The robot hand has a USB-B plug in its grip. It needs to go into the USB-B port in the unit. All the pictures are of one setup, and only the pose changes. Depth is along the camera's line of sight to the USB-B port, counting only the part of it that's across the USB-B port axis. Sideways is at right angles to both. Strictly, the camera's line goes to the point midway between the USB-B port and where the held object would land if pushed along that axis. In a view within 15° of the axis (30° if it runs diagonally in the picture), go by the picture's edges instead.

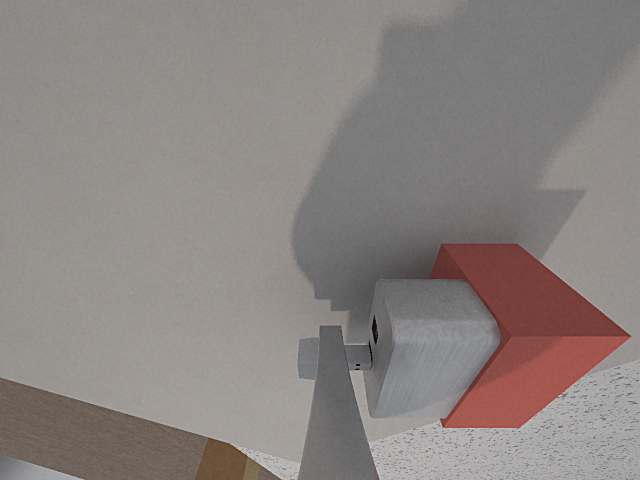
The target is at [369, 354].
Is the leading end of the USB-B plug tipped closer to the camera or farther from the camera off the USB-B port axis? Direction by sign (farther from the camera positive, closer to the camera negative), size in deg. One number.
0
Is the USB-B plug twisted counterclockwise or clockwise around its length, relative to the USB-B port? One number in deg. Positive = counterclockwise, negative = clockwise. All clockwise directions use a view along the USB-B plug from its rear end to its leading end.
-1

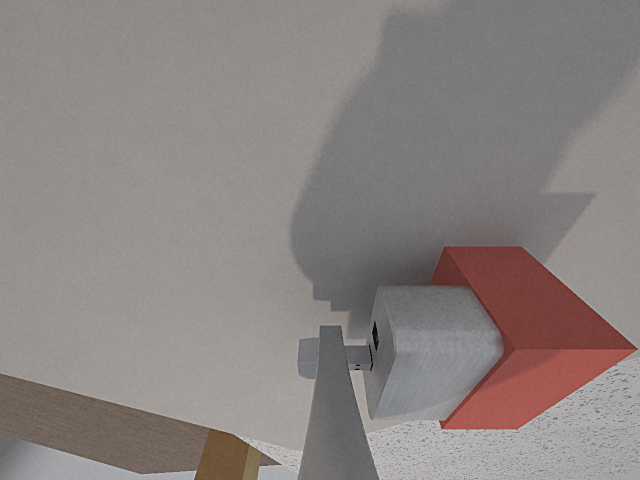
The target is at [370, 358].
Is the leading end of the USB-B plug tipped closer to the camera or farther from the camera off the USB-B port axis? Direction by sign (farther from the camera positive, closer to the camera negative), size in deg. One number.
0
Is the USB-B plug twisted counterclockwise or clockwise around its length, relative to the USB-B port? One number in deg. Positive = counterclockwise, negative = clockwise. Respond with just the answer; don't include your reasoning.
0

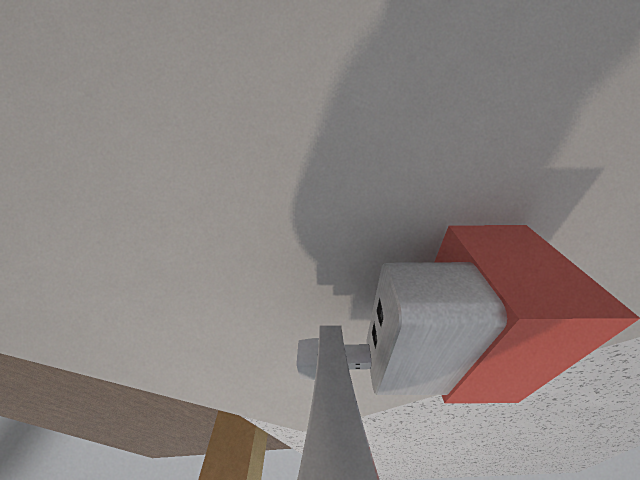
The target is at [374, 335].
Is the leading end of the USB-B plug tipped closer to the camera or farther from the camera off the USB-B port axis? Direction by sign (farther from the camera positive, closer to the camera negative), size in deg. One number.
-3
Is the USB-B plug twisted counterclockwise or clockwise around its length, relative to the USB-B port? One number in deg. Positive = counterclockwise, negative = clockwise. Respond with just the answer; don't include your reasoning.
2

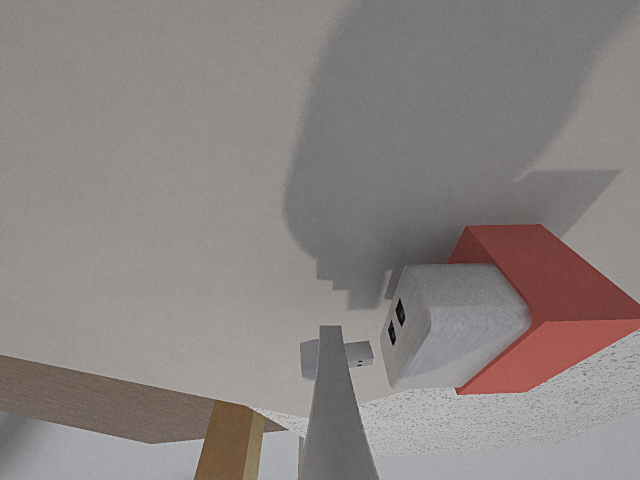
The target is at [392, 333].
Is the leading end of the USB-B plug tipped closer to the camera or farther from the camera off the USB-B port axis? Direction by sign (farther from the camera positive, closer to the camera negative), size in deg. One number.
2
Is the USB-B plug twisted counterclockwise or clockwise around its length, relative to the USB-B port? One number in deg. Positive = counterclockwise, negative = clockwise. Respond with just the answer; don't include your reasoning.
5

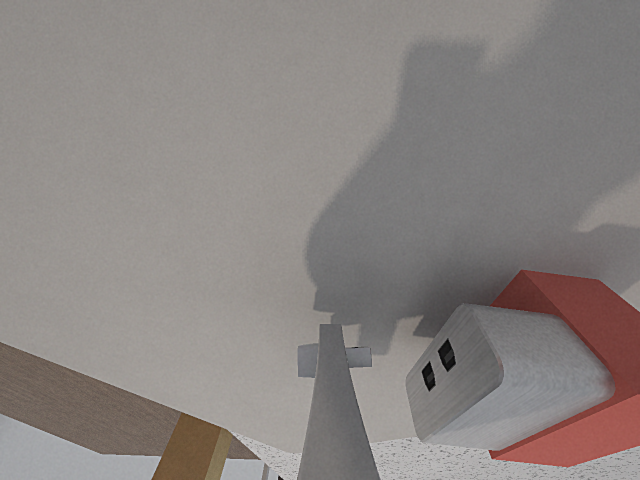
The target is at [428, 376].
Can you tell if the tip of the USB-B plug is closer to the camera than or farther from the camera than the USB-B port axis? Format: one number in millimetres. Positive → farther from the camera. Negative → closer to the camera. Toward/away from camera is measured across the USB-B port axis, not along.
4.1
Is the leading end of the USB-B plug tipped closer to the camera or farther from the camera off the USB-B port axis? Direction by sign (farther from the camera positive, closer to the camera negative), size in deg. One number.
-8
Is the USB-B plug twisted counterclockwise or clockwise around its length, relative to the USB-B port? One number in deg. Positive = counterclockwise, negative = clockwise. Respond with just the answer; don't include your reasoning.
-32

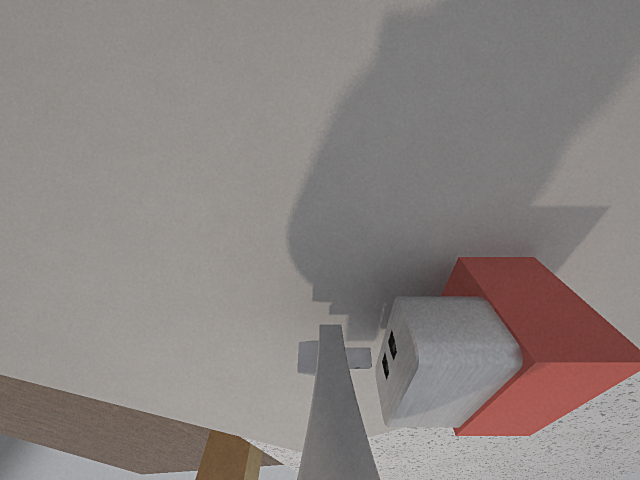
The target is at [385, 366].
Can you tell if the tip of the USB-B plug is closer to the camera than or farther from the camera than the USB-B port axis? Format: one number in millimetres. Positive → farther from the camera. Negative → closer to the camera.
-4.0
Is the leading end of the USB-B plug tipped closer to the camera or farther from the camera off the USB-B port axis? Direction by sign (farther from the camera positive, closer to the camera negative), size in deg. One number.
0
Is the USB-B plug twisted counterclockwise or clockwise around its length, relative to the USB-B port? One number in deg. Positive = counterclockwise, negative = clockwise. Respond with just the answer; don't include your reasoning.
-19

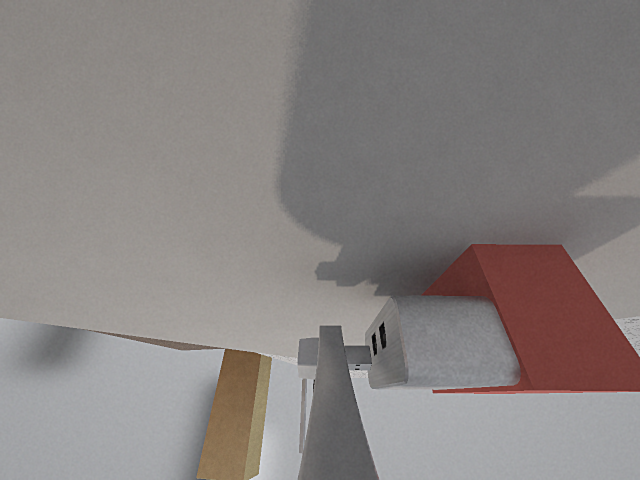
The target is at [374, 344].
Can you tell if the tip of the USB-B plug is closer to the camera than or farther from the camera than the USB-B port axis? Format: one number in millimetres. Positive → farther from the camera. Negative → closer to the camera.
-0.1
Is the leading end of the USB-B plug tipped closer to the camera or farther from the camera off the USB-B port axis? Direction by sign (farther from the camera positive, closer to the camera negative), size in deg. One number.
0
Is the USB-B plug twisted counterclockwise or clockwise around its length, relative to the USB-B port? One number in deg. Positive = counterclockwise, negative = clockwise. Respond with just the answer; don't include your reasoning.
20
